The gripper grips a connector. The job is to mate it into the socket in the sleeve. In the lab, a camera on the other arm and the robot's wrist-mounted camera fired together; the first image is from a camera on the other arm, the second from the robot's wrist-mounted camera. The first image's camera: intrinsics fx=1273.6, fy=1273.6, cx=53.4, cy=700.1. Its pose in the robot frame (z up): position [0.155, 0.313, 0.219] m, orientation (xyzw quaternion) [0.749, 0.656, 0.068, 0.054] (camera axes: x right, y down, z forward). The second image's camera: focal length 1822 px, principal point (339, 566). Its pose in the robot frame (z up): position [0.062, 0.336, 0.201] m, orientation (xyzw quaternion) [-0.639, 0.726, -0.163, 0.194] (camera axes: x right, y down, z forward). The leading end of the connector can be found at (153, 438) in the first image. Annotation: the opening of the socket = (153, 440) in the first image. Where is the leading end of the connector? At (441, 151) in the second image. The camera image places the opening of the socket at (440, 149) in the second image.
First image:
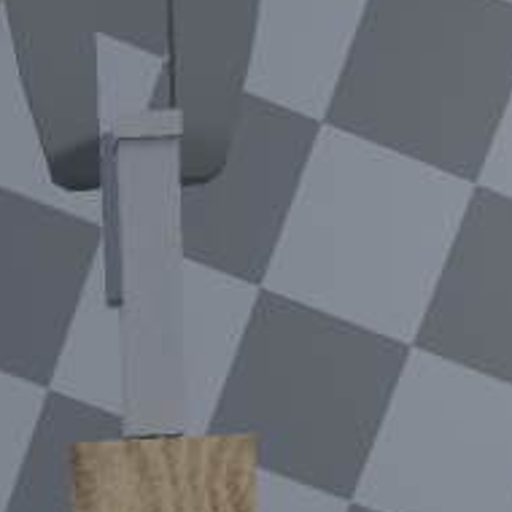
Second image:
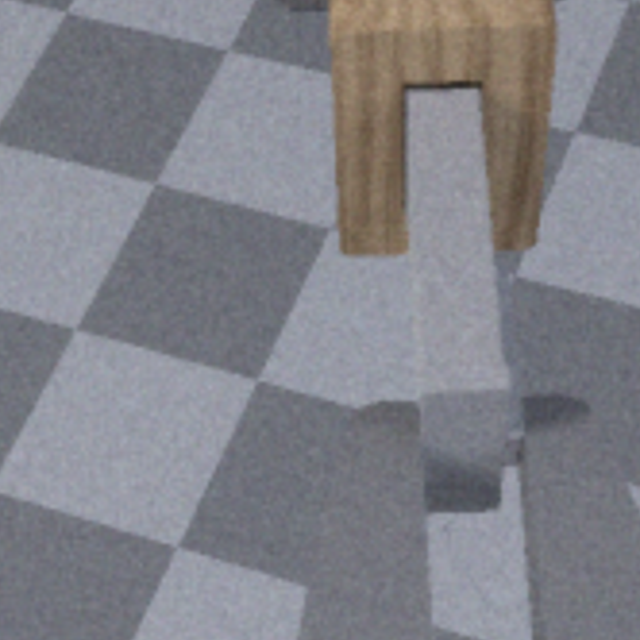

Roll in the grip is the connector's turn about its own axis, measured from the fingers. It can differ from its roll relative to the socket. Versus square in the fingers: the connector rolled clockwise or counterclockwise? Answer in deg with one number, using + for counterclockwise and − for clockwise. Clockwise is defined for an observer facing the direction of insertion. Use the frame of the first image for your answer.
0
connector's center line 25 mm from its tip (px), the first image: (144, 151)
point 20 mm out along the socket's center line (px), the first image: (146, 212)
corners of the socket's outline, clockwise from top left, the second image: (402, 83), (482, 80), (475, 210), (402, 213)
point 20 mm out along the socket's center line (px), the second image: (456, 371)
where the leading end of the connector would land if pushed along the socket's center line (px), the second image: (440, 149)
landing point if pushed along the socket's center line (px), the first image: (153, 440)
